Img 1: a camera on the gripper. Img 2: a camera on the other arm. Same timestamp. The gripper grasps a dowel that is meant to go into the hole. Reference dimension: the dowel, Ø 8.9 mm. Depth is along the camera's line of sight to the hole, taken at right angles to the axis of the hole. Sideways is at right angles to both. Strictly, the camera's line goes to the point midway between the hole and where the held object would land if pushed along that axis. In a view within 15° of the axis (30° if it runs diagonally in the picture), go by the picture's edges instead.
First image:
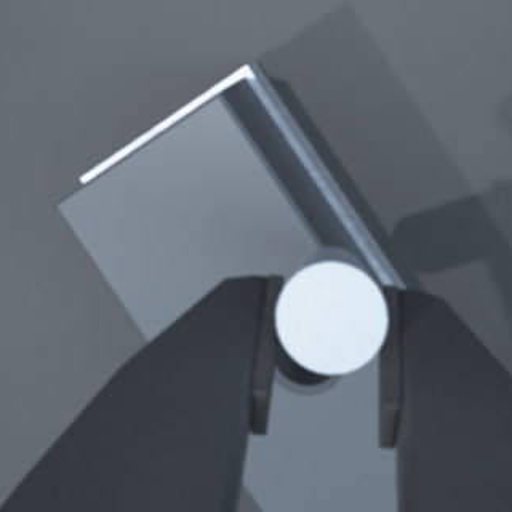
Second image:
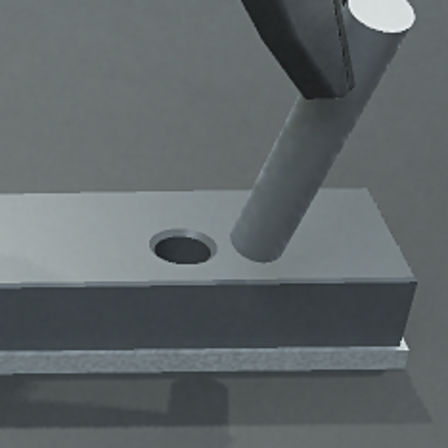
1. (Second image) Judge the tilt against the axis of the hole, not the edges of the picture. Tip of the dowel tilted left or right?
Left
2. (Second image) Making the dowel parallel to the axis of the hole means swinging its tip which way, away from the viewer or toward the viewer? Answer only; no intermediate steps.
Toward
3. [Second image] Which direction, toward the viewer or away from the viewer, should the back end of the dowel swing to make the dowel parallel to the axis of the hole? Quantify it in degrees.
15° away
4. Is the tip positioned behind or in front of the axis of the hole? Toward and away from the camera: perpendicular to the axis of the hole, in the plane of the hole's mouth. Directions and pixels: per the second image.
In front
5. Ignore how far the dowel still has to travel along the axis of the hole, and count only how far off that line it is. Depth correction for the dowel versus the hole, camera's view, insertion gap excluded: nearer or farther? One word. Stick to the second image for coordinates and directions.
farther
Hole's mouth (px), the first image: (303, 356)
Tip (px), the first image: (330, 282)
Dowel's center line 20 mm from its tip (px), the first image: (331, 293)
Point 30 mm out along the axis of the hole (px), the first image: (250, 467)
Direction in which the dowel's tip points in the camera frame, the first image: [0.09, 0.09, 0.99]
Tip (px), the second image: (257, 241)
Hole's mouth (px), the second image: (183, 246)
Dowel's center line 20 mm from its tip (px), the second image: (304, 152)
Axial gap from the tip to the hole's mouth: 8.5 mm
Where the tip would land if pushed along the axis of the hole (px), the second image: (249, 285)
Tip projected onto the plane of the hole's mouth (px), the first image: (341, 260)
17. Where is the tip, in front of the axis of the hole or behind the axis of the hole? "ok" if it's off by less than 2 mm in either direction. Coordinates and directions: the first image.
In front
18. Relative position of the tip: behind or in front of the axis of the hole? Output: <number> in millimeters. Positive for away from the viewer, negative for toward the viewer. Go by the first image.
-15.1
